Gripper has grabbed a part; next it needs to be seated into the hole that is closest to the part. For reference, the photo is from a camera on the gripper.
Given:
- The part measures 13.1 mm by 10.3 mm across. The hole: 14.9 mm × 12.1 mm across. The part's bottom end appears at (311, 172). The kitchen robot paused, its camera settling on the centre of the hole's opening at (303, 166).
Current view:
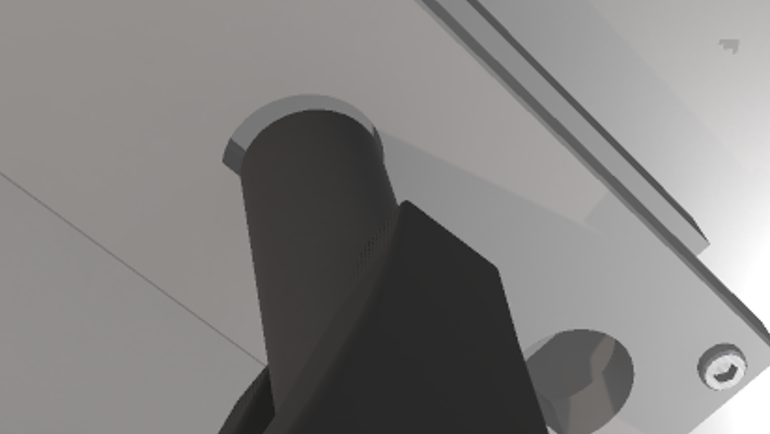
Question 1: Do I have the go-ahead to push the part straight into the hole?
No. Twist the part 10° clockwise, as seen from its tail end. Shift the part 0.7 mm toward the viewer. Then push it straight in.
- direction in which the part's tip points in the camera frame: [-0.26, -0.40, 0.88]
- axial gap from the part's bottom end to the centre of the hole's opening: 0.2 mm
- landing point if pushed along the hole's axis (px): (311, 171)
